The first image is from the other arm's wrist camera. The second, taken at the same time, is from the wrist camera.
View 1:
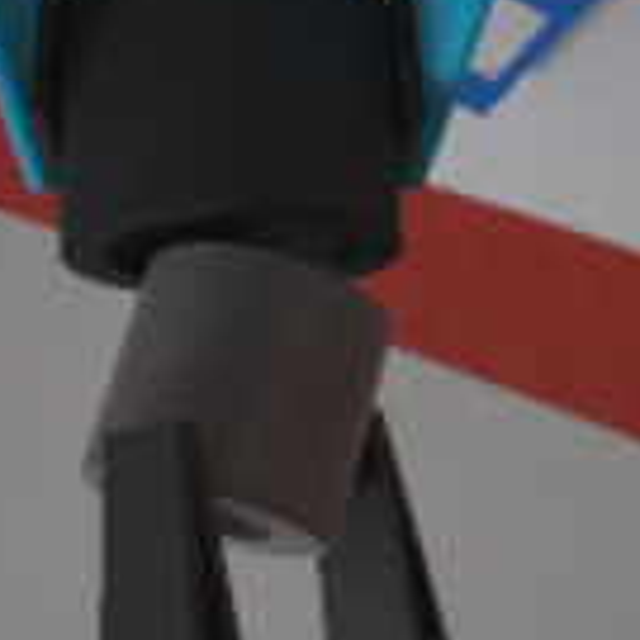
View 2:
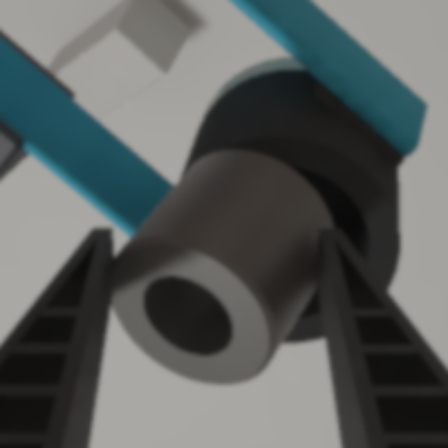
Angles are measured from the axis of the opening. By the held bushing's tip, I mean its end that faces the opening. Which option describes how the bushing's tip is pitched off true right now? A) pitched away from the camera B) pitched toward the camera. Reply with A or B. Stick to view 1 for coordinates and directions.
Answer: A

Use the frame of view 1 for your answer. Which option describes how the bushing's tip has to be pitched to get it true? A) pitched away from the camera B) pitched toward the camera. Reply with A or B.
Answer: B

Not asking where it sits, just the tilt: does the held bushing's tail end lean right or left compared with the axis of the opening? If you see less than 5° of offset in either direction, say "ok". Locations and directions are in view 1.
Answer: Left

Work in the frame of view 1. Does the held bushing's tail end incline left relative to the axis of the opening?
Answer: Yes

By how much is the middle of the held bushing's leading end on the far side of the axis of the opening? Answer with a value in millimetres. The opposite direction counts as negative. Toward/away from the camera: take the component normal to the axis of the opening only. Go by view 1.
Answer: -7.1

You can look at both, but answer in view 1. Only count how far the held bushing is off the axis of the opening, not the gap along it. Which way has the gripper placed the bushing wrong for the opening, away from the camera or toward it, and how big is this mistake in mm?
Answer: Toward the camera, 7.1 mm.

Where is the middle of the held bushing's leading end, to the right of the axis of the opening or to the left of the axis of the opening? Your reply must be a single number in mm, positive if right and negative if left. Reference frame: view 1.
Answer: +3.8
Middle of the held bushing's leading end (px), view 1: (269, 305)
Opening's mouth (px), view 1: (230, 256)
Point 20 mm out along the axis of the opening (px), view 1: (234, 445)
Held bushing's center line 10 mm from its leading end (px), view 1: (240, 399)
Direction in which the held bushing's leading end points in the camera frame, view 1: [0.28, -0.94, 0.21]
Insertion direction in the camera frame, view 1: [-0.02, -1.00, 0.06]
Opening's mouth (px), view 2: (281, 245)
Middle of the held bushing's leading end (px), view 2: (255, 223)
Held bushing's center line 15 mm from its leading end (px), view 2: (210, 285)
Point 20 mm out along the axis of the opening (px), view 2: (269, 316)
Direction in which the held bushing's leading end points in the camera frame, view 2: [0.41, -0.57, 0.71]
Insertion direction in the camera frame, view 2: [0.11, -0.50, 0.86]
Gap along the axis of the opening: 7.1 mm
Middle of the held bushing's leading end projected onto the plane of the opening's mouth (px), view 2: (259, 201)
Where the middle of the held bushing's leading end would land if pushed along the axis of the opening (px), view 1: (267, 236)

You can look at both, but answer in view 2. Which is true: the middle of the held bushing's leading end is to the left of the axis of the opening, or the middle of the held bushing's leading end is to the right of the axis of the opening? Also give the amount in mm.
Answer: 4.4 mm left

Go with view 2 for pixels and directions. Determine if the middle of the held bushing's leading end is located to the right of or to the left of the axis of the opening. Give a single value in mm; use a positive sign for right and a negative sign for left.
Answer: -4.4
